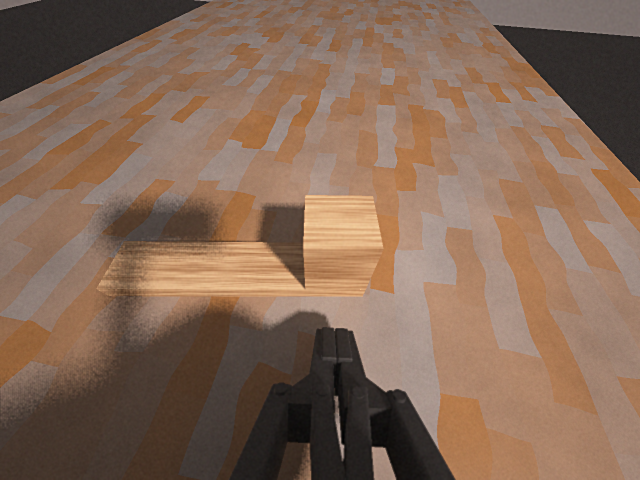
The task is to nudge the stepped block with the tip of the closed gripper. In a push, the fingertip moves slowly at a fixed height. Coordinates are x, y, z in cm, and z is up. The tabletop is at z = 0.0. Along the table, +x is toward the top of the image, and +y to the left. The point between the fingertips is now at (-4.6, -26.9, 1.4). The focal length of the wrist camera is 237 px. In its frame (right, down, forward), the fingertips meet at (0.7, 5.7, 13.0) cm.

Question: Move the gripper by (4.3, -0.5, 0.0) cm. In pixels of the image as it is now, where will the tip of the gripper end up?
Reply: (338, 274)

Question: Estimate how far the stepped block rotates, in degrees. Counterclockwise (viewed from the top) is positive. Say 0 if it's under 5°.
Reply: 10

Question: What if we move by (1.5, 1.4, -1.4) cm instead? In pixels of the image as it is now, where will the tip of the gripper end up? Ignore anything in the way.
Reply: (308, 323)
